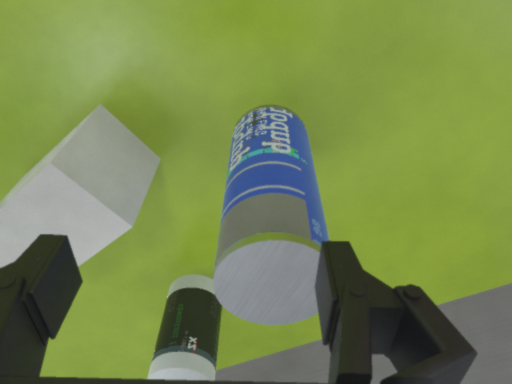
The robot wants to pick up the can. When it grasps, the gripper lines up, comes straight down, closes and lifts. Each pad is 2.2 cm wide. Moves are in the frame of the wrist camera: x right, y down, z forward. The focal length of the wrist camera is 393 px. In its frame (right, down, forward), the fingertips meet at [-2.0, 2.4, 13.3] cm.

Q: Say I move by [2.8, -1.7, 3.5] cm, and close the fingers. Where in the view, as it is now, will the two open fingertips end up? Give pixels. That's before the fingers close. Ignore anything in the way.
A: [178, 205] and [369, 210]

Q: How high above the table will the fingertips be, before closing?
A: 11.4 cm

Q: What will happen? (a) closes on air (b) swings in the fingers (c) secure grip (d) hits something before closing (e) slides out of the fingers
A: e

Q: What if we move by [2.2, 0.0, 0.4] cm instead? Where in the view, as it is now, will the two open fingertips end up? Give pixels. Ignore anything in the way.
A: [143, 256] and [378, 262]

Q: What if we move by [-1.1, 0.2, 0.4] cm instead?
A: [50, 261] and [284, 266]

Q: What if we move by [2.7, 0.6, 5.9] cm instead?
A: [186, 250] and [353, 254]

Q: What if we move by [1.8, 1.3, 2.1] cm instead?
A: [146, 281] and [355, 286]
